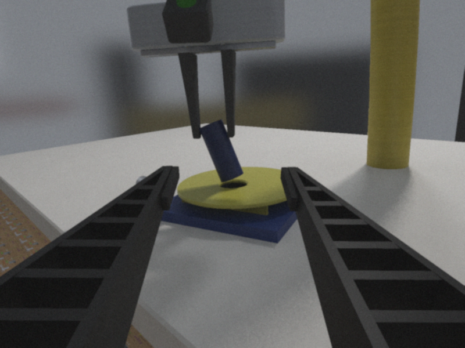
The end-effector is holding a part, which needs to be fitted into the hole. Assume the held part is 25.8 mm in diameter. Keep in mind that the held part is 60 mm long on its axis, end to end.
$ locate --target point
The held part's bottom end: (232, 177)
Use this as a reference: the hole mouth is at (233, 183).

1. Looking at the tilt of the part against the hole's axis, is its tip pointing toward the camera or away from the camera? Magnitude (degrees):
toward, 8 deg

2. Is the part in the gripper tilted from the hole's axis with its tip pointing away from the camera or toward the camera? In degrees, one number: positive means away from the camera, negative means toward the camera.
-8

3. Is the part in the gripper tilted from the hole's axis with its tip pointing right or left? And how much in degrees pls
right, 19 deg

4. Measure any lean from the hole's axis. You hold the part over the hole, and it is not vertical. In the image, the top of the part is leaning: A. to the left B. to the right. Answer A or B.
A

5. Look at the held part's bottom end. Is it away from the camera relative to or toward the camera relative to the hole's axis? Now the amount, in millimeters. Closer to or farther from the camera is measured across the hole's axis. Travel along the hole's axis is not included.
Unclear from this view: somewhere between 14.0 mm toward and 2.0 mm away. A closer look or another angle would help.
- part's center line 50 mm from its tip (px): (214, 133)
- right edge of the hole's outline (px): (247, 182)
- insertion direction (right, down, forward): [0.05, 0.96, 0.27]
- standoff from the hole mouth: 8.2 mm
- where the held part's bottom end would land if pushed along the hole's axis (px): (232, 184)
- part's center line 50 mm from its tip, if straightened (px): (229, 130)
